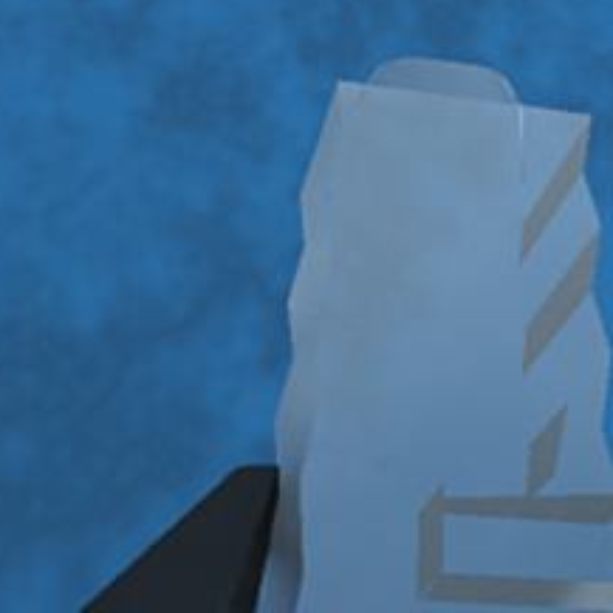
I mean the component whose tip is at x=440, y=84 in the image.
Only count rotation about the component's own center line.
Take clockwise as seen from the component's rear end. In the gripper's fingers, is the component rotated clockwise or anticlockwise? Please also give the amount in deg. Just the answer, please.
Clockwise, 14 degrees
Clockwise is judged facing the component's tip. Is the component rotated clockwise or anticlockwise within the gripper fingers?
Anticlockwise
